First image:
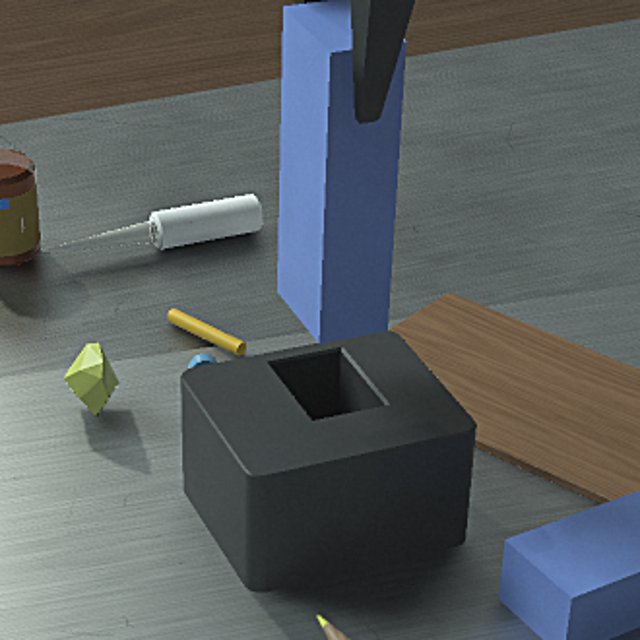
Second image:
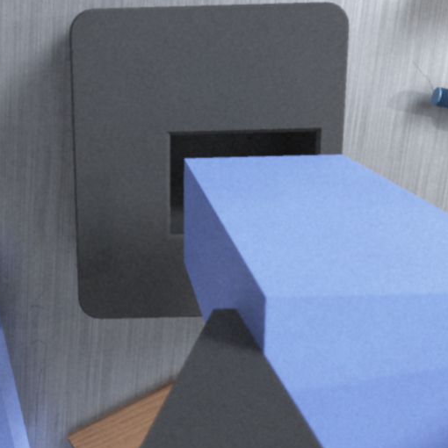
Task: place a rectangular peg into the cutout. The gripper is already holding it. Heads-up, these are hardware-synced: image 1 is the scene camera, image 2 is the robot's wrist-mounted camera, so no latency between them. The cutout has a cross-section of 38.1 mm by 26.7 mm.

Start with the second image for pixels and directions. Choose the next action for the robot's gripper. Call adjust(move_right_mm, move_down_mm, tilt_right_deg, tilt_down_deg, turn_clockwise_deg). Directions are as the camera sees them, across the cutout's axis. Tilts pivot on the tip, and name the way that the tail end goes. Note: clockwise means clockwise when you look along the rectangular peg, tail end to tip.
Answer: adjust(0.3, -0.5, 0, 0, 0)
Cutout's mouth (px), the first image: (327, 382)
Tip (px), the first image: (331, 310)
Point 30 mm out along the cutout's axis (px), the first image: (330, 304)
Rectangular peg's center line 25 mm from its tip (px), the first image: (334, 242)
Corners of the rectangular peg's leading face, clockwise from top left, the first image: (277, 291), (343, 279), (387, 330), (319, 344)
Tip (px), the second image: (261, 209)
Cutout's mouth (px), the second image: (242, 184)
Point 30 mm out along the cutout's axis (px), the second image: (265, 209)
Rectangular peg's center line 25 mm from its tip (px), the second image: (285, 236)
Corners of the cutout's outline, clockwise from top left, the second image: (170, 135), (317, 131), (313, 231), (170, 235)
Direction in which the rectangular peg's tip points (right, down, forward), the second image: [0.01, -0.26, 0.96]
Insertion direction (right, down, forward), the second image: [0.01, -0.26, 0.97]
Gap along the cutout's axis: 27.5 mm
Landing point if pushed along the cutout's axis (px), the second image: (241, 186)
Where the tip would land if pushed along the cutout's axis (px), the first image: (329, 382)

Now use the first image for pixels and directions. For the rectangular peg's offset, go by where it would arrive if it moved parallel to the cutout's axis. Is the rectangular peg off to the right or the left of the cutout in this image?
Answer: The right

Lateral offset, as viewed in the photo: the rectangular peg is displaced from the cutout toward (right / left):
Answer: Right
